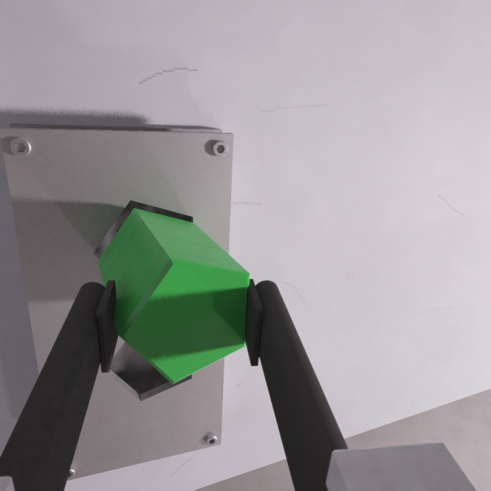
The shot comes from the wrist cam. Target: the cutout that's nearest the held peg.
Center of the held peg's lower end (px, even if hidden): x=152, y=254
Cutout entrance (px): x=150, y=249
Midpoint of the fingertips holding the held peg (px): x=182, y=305
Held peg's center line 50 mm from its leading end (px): x=189, y=313
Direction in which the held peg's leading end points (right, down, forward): [-0.41, -0.32, 0.85]
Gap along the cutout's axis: 3.1 mm
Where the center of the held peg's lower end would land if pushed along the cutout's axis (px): x=151, y=251

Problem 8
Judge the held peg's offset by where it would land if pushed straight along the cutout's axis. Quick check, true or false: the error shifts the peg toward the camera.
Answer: False

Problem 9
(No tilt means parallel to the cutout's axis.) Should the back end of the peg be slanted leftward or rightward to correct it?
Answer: It should be slanted leftward.
